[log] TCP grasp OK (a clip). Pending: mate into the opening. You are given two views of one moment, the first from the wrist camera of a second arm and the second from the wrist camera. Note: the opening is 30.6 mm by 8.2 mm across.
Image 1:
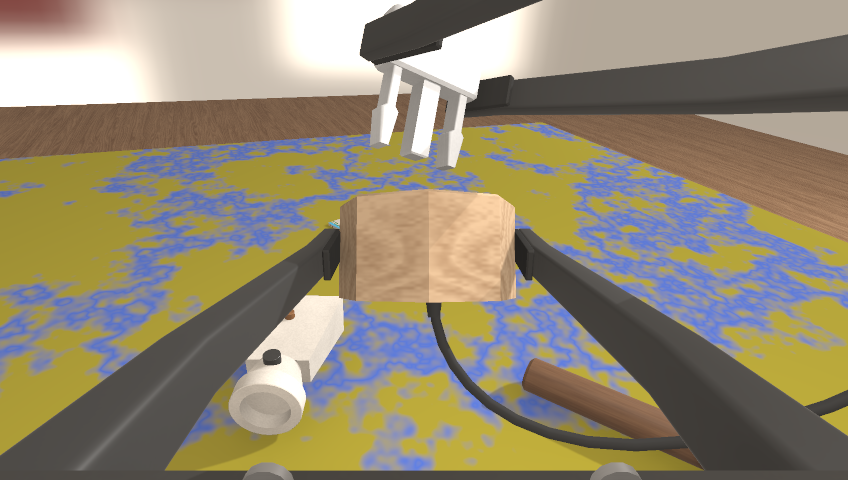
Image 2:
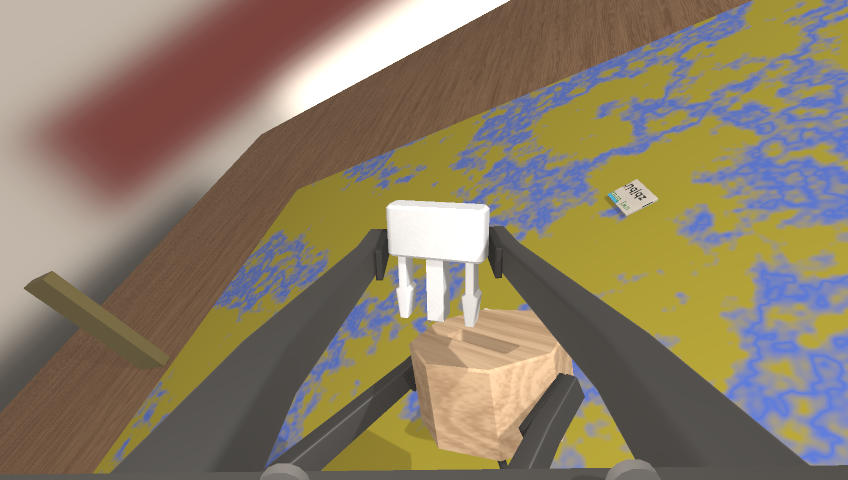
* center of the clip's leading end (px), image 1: x=413, y=157
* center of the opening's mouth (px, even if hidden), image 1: x=433, y=202
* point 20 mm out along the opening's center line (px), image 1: x=433, y=143
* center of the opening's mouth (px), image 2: x=481, y=340
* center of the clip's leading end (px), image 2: x=438, y=317
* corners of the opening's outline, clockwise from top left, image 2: x=445, y=335, x=460, y=328, x=521, y=345, x=505, y=354
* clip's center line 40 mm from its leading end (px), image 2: x=436, y=207
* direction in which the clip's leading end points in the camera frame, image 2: [0.03, 0.95, 0.30]
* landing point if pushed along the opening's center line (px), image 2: x=443, y=348
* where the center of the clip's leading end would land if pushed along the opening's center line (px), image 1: x=413, y=195

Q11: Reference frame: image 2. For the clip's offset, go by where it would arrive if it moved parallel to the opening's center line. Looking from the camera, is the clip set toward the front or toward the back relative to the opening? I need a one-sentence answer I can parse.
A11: It is set toward the front.

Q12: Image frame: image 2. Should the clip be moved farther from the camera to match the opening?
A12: Yes

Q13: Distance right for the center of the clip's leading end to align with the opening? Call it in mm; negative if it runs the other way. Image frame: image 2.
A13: 14

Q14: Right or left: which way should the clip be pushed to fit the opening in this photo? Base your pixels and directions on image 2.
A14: It should be pushed to the right.

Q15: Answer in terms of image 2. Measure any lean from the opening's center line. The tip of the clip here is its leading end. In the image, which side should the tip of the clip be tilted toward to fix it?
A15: Right

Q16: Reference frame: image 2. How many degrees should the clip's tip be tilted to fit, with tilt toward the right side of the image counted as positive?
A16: 7.2°

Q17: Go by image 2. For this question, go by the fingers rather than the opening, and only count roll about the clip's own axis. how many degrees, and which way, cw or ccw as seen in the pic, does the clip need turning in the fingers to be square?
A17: 19.1° ccw

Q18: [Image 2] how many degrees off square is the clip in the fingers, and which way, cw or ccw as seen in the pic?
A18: 19.1° cw

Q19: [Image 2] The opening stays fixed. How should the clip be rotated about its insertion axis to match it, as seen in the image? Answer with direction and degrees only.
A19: clockwise 31.2 degrees

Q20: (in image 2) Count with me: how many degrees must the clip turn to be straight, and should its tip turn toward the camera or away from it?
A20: 7.1 degrees, toward the camera.
